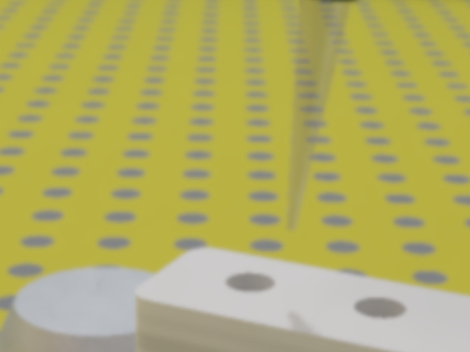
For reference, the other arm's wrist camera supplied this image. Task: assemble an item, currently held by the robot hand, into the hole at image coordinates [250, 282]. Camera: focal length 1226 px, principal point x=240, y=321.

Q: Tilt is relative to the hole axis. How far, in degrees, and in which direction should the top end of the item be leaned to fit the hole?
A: 5.8° to the left

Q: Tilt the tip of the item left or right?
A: Right

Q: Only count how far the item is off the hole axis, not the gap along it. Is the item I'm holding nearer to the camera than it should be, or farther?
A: It's nearer than it should be.

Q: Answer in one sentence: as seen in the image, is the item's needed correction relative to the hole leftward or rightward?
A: Its needed correction is leftward.
